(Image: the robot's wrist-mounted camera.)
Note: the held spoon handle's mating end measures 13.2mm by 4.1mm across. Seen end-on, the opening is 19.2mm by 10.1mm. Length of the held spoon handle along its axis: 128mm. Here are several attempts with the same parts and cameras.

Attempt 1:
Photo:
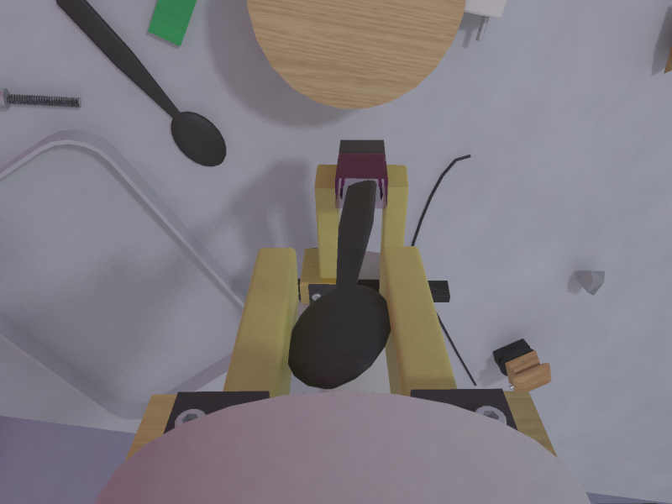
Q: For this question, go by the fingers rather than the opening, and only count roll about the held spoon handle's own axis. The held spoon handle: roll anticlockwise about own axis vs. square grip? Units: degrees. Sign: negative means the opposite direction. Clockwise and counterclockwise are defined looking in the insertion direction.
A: 16
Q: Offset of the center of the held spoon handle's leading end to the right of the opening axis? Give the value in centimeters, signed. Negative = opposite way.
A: 0.04
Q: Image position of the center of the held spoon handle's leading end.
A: [362, 184]
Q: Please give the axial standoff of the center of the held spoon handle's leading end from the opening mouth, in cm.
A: 0.03

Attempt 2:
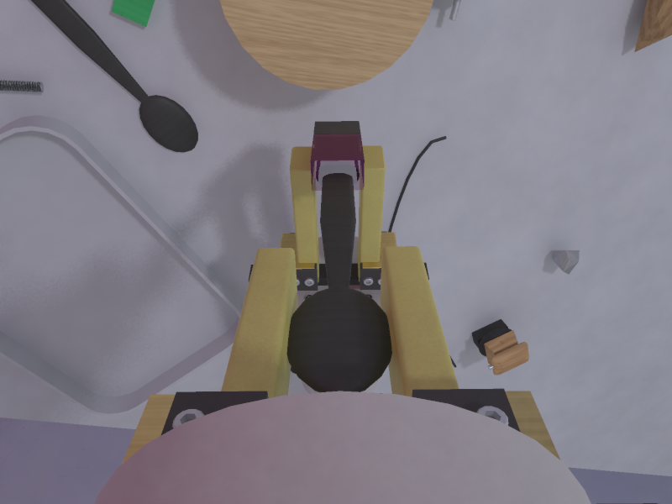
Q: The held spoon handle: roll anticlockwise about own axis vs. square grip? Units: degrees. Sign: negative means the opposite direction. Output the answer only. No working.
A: 0
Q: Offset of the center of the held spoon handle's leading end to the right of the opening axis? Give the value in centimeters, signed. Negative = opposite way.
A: 0.00
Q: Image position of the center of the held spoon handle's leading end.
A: [337, 175]
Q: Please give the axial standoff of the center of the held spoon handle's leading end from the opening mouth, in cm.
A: 0.02

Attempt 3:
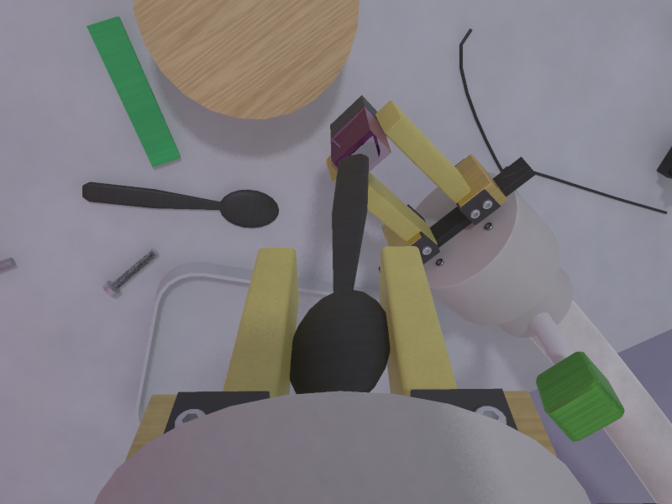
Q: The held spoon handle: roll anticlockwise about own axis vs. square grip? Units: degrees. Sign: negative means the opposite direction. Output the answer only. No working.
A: 15
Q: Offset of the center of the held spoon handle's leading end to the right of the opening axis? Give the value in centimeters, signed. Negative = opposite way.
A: -0.31
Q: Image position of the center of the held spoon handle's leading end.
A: [353, 157]
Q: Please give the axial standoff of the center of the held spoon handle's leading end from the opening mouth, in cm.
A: 0.78

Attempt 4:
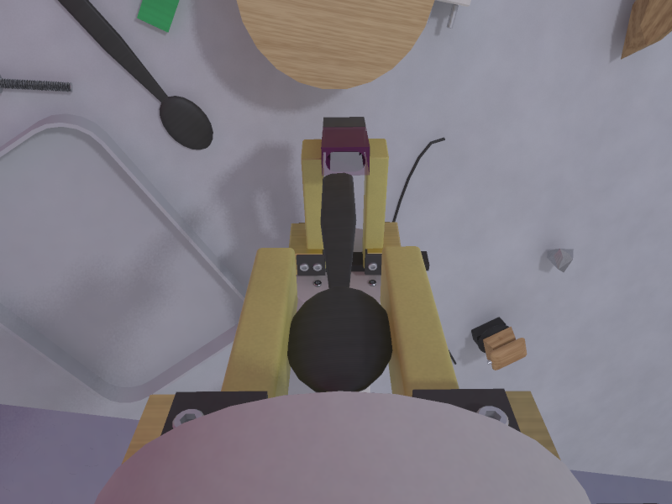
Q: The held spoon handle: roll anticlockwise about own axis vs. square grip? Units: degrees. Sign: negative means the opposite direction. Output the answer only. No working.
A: 4
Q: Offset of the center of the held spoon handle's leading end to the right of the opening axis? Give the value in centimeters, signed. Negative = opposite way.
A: -0.38
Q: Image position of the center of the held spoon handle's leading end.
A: [337, 175]
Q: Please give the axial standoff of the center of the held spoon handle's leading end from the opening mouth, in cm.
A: 2.44

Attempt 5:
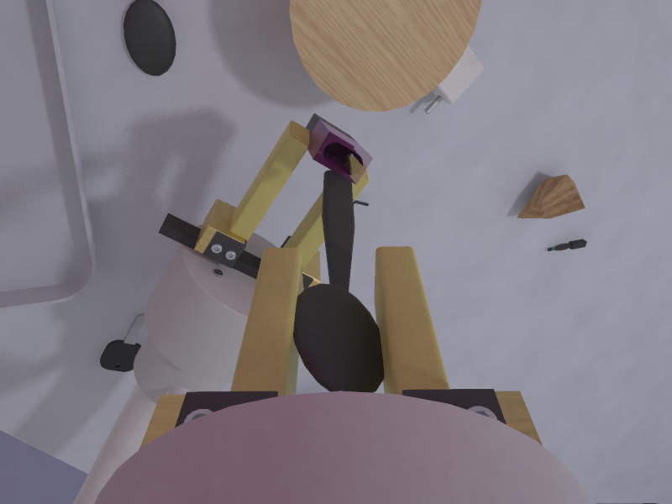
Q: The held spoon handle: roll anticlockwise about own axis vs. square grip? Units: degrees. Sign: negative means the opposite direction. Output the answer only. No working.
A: -29
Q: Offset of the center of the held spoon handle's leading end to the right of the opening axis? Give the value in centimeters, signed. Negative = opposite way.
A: -0.33
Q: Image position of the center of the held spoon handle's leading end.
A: [337, 175]
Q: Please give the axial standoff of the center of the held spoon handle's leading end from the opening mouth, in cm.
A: 0.54

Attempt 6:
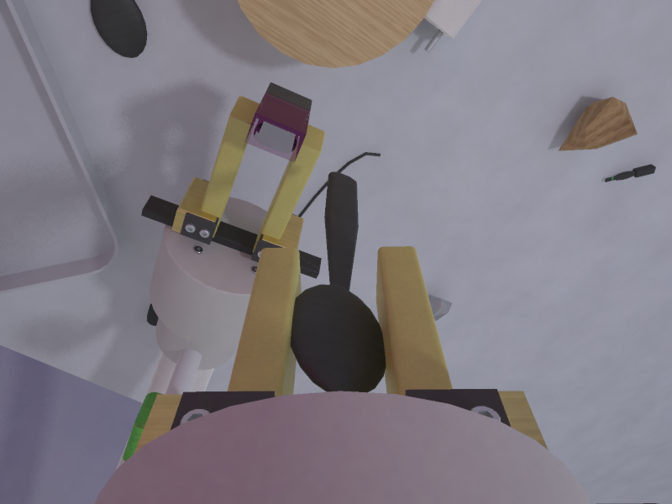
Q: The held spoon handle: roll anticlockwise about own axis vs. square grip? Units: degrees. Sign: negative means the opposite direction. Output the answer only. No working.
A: -24
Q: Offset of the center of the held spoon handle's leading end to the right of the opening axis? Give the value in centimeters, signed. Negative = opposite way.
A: 3.14
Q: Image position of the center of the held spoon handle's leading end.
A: [342, 176]
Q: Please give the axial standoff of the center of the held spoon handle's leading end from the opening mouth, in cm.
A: 0.61

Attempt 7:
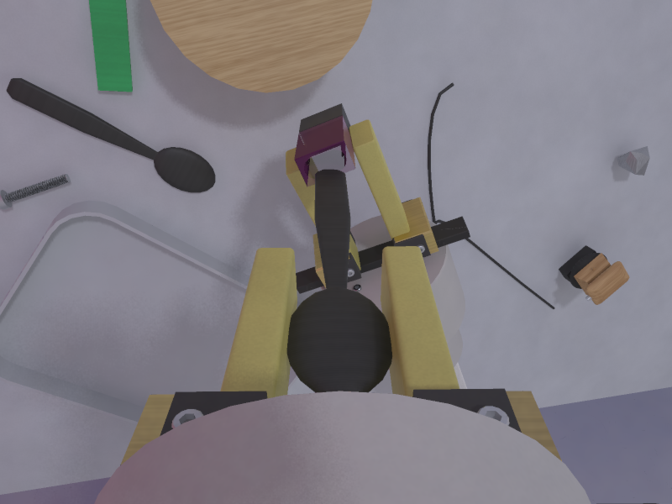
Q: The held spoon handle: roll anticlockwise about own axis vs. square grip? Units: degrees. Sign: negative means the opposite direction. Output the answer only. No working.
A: -2
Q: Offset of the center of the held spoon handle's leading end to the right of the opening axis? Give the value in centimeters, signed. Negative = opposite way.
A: 0.23
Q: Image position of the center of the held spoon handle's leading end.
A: [330, 172]
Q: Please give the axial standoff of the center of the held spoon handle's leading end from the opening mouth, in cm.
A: 0.24
